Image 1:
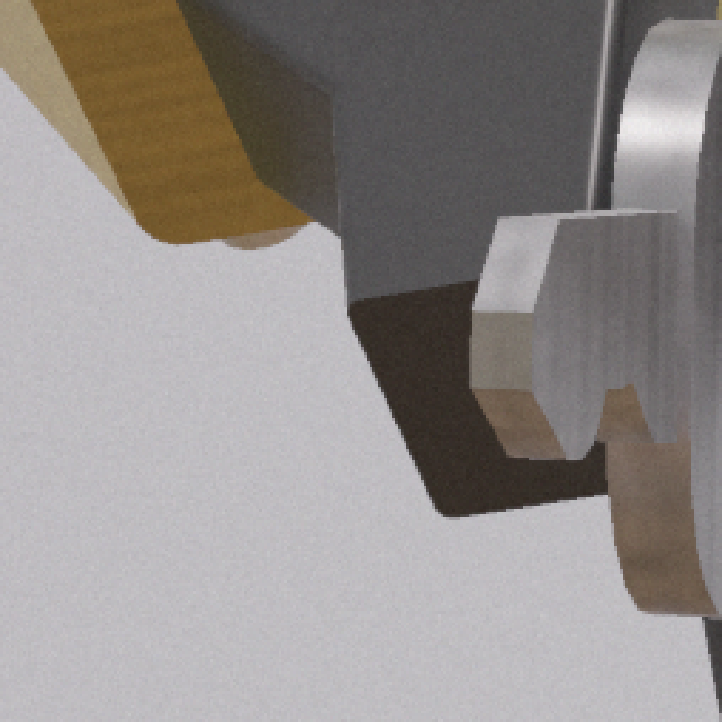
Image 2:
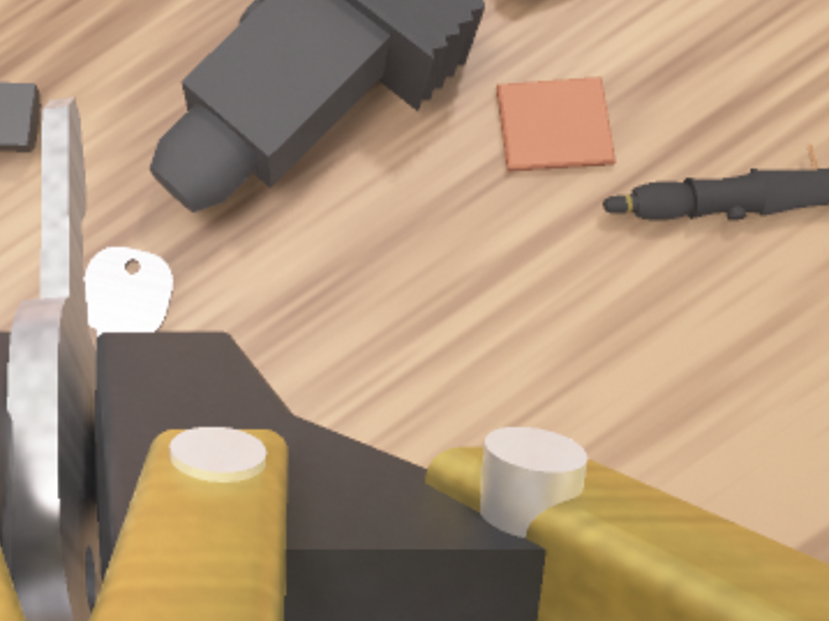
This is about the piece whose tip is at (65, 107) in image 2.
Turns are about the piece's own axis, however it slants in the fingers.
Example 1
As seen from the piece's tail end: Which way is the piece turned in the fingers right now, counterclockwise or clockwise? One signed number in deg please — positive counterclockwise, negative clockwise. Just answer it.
+11
